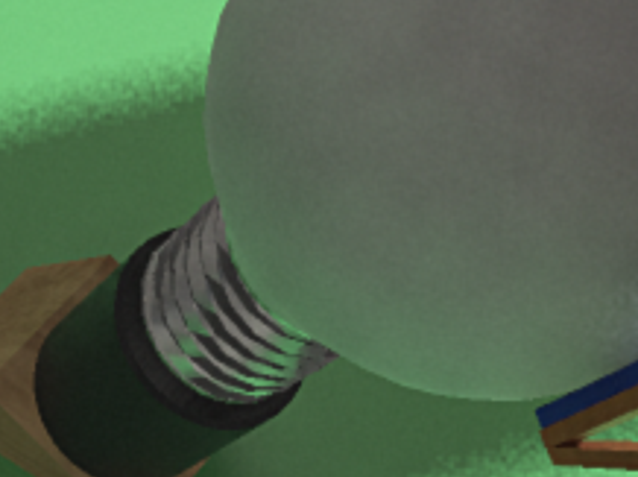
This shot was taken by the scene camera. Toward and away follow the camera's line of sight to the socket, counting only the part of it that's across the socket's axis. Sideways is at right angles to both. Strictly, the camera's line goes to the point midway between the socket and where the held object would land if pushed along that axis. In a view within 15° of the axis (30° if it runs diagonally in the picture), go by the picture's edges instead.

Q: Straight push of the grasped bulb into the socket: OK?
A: Yes. It's lined up and straight, so push it straight in.
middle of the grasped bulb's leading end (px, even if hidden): (224, 316)
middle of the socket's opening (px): (213, 325)
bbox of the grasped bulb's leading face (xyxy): [144, 235, 300, 399]
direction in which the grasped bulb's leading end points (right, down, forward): [-0.38, 0.37, 0.85]
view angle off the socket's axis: 35 degrees
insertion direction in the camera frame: [-0.38, 0.36, 0.85]
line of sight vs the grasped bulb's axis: 35 degrees
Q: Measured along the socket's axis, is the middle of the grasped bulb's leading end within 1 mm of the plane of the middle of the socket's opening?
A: no
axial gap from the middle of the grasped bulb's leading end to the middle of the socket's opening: 3.9 mm
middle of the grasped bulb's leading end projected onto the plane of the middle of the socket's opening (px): (210, 326)
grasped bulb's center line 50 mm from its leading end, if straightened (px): (438, 153)
